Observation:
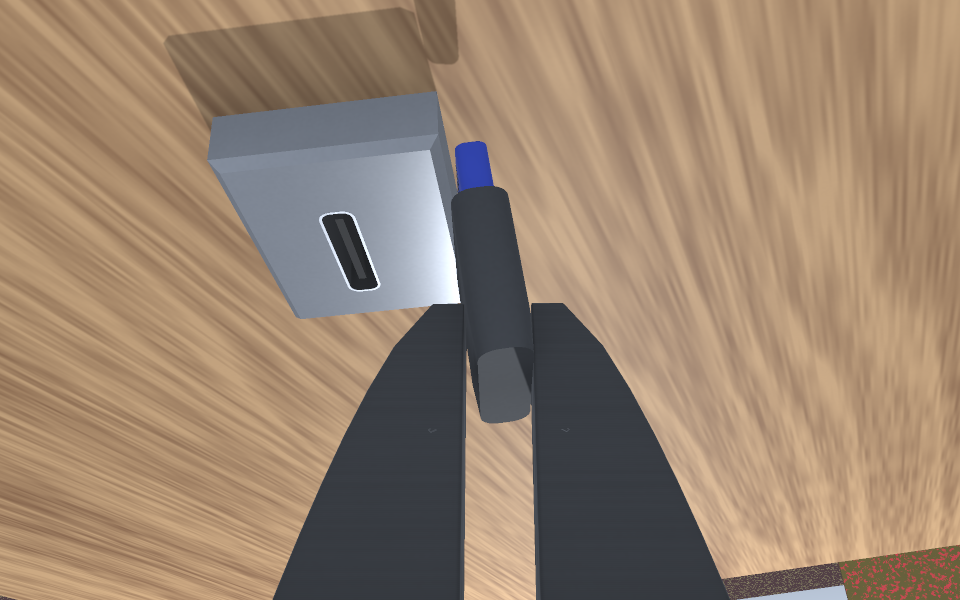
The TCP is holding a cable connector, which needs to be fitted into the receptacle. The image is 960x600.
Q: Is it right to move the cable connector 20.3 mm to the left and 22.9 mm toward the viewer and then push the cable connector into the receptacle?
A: Not yet. That move goes the wrong way. Tilt the cable connector's rear end 5 degrees to the left, pivoting on its leading end. Turn it 5 degrees anticlockwise, as seen from its rear end. Shift the cable connector 20.3 mm to the left and 22.9 mm away from the viewer. Then slide it straight in.
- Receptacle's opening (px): x=351, y=254
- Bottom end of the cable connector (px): x=472, y=189
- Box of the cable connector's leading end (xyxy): [454, 140, 488, 232]
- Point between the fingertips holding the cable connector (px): x=497, y=318
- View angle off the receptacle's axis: 56 degrees
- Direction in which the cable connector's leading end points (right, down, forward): [-0.14, -0.86, 0.49]
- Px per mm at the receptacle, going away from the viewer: 3.2
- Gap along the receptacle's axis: 3.8 mm
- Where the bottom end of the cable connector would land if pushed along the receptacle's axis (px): x=471, y=170
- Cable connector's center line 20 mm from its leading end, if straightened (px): x=479, y=298
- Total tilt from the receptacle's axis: 5 degrees
